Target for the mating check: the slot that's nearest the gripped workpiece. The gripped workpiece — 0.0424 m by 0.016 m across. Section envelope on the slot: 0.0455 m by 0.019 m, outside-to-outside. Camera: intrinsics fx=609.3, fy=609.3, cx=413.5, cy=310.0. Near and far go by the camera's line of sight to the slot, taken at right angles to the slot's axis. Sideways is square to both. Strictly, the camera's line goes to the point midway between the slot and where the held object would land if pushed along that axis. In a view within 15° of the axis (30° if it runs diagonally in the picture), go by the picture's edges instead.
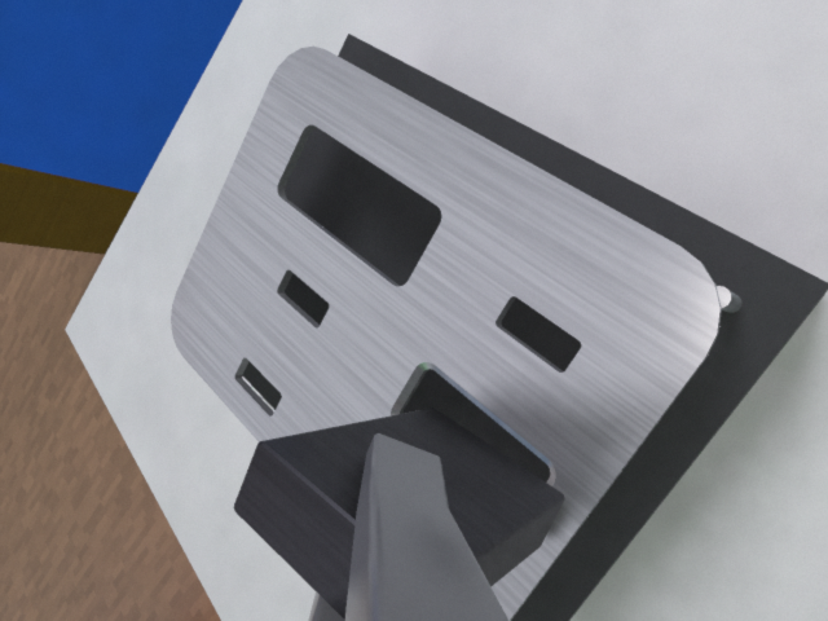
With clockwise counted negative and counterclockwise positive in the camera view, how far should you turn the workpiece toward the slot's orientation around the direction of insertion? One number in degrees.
-8°
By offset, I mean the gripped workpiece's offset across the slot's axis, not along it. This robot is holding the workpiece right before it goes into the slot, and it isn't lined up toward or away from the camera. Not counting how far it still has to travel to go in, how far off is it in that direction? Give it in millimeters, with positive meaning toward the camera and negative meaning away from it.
+3.4 mm
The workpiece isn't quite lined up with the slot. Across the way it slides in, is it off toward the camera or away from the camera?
toward
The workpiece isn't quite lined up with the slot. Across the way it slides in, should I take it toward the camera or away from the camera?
away
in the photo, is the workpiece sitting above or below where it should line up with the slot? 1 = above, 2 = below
2
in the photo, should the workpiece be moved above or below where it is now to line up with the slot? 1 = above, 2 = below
1
